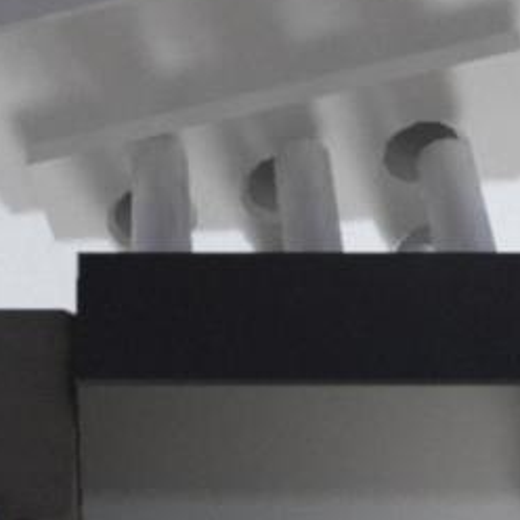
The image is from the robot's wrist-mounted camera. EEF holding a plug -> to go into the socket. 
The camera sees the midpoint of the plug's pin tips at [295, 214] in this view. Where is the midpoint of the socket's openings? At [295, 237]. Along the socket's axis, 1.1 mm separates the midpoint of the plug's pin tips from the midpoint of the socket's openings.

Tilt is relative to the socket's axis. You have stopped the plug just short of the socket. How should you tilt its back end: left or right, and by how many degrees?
Right, 3.7°
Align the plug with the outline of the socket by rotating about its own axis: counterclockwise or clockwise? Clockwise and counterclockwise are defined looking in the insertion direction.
counterclockwise
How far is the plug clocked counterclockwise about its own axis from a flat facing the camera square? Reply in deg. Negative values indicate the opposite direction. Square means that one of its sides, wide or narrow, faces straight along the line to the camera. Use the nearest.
-10.7
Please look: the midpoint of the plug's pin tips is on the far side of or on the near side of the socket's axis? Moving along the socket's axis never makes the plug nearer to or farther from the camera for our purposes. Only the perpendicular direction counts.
near side
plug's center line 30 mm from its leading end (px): [328, 488]
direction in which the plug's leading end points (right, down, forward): [0.00, -0.76, 0.65]
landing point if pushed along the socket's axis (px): [293, 205]
